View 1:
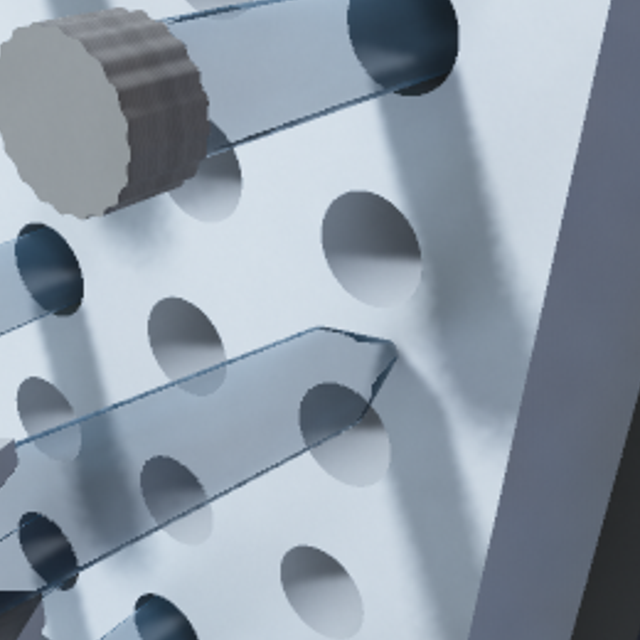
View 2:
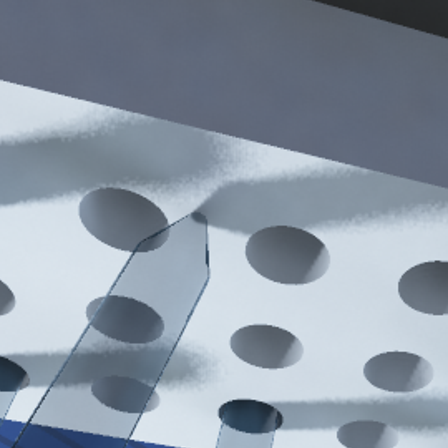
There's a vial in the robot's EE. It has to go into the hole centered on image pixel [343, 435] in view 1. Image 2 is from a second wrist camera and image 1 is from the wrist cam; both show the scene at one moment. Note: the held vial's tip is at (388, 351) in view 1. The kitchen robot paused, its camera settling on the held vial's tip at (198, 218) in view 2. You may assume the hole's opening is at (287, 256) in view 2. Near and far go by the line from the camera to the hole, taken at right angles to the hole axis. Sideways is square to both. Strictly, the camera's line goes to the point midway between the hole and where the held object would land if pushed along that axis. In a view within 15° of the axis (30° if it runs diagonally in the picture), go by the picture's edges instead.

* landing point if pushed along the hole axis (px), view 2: (198, 217)
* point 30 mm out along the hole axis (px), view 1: (160, 573)
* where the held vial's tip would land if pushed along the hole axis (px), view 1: (389, 350)
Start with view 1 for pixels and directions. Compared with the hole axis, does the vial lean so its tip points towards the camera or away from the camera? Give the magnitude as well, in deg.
5° away
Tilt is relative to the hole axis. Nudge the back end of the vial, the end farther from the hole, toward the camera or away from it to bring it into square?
Away from it
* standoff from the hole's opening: 0.4 mm
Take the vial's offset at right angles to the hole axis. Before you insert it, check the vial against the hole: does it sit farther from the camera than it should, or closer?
Closer
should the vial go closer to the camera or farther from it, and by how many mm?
farther from the camera, 15.4 mm
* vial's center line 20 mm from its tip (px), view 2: (147, 310)
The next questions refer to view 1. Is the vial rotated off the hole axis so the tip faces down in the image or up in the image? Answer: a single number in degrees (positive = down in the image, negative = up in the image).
7
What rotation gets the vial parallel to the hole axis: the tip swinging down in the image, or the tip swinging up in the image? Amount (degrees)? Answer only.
7° up
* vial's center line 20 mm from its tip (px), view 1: (270, 405)
